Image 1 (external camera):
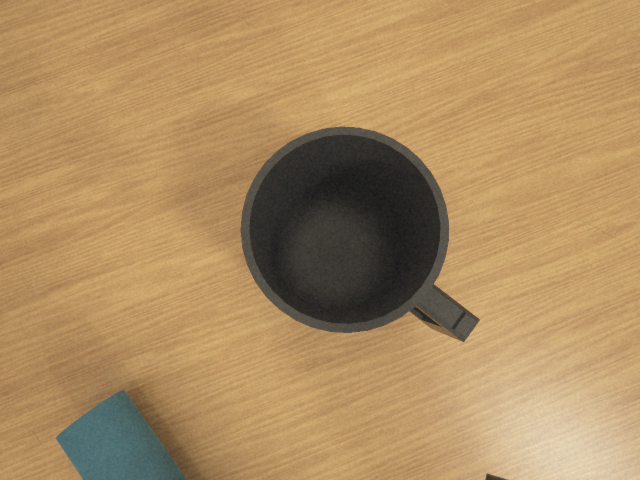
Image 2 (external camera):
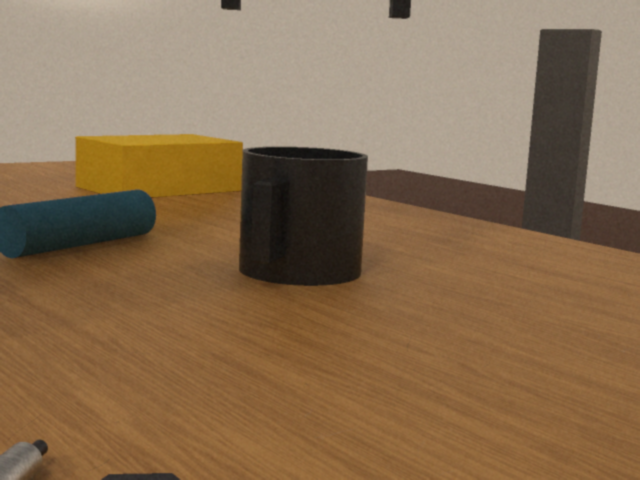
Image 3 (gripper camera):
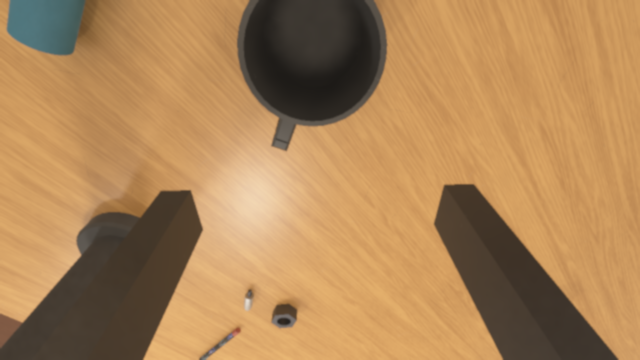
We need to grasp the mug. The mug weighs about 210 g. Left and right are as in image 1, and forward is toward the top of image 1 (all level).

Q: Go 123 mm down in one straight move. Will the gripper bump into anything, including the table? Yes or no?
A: No
